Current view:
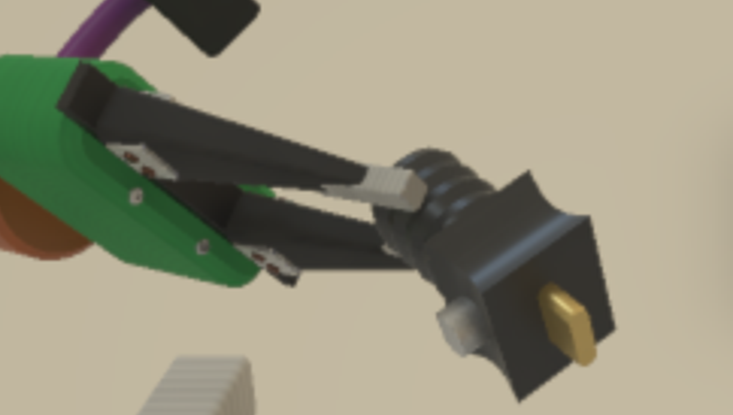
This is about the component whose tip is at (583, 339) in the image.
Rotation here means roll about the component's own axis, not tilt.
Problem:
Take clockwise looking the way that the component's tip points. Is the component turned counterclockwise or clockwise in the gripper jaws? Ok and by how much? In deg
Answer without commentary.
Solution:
counterclockwise, 19 deg

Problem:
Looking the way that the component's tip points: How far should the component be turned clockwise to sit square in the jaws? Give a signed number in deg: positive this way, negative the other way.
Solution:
19

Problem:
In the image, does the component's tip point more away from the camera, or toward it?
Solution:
toward
